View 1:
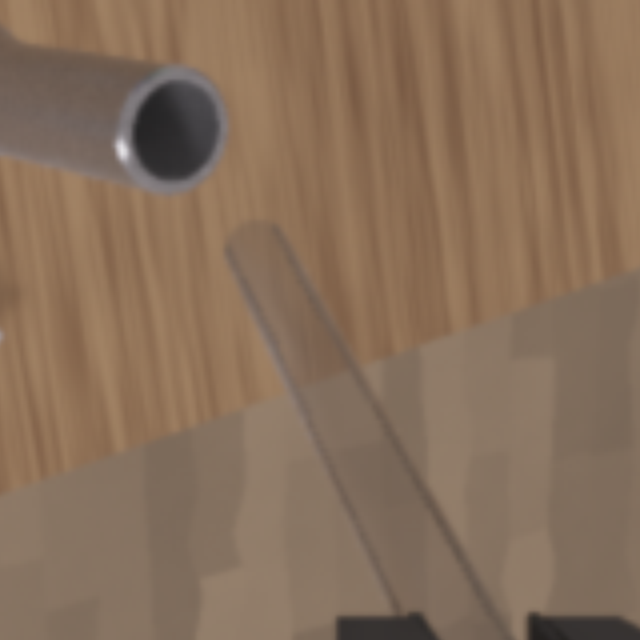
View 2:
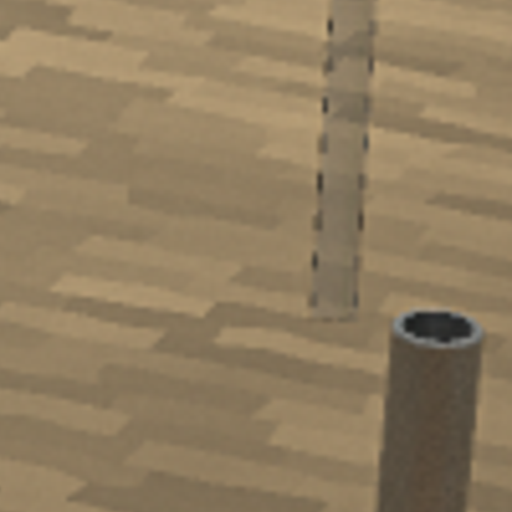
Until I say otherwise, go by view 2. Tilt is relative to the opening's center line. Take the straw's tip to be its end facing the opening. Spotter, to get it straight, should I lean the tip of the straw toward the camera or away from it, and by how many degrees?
Away from the camera, 28.0°
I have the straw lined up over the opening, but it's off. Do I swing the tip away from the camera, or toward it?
Away from the camera.
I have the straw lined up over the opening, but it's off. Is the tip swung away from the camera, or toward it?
Toward the camera.
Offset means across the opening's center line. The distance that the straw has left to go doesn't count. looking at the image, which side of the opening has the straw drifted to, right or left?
left
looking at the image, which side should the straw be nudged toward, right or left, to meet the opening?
right
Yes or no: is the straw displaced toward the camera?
Yes
